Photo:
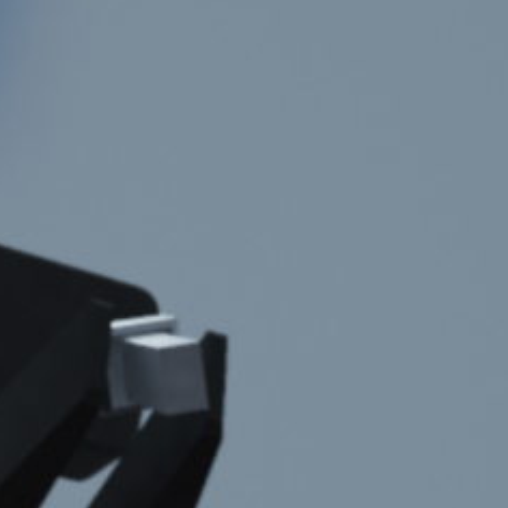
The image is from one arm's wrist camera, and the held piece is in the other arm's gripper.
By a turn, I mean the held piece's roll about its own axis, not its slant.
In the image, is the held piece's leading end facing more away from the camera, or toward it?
Toward
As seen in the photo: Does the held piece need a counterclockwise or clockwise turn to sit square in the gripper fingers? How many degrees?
Clockwise, 23°
